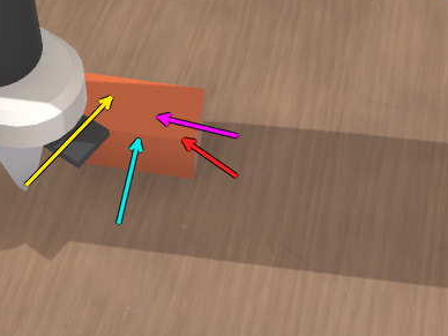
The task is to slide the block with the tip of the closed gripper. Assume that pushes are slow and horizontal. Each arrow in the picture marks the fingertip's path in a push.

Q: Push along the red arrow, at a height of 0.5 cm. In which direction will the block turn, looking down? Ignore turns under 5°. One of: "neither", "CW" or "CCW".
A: CCW
